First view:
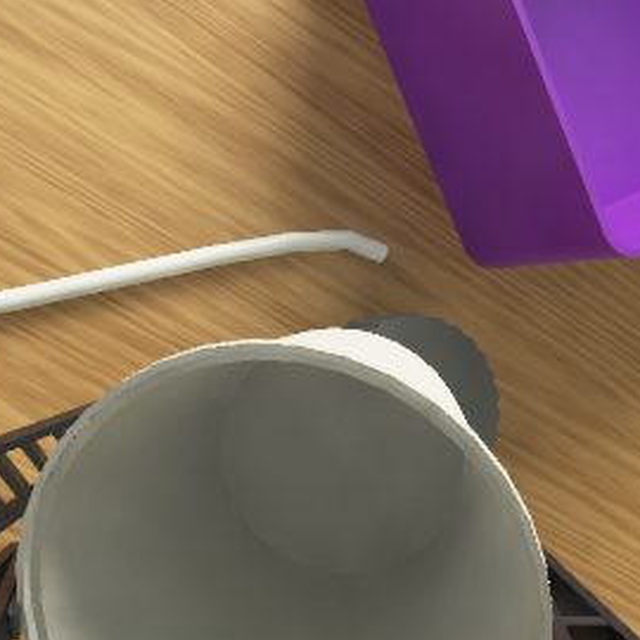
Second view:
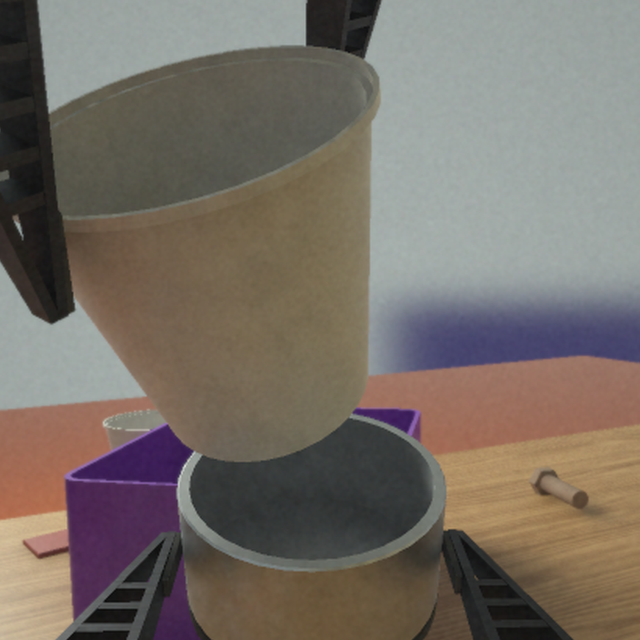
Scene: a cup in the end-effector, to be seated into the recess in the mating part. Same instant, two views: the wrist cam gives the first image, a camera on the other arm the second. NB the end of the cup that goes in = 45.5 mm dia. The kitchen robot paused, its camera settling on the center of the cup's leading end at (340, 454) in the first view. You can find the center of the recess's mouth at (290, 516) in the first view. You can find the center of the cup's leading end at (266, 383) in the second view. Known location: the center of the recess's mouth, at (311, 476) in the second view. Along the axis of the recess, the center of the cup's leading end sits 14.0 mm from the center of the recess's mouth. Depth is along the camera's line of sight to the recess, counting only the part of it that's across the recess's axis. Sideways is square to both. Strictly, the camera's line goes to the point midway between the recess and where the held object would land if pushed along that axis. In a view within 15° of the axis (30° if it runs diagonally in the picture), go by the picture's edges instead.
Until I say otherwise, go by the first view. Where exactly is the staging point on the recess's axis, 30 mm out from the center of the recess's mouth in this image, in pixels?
(313, 586)
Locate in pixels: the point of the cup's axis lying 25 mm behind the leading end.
(318, 504)
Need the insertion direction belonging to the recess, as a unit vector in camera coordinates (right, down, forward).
[-0.11, -0.14, 0.98]
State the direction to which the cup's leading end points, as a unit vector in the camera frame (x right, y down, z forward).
[0.20, -0.12, 0.97]
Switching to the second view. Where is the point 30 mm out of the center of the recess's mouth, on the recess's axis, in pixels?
(311, 346)
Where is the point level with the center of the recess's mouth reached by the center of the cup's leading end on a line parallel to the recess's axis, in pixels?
(268, 437)
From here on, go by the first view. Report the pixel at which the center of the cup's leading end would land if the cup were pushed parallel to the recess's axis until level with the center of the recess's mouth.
(327, 429)
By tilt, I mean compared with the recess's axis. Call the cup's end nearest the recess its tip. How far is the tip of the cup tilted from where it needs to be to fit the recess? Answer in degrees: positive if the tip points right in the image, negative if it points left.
+16°
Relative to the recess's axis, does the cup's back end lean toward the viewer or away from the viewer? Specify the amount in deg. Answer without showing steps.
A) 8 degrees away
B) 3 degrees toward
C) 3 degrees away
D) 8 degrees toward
D
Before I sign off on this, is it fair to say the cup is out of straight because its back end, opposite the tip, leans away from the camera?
No
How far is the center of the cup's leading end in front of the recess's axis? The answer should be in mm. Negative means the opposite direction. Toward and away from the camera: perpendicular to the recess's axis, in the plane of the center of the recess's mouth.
13.0
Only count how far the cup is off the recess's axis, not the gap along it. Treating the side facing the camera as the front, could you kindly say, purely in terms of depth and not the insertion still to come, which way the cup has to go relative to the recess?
Toward the back
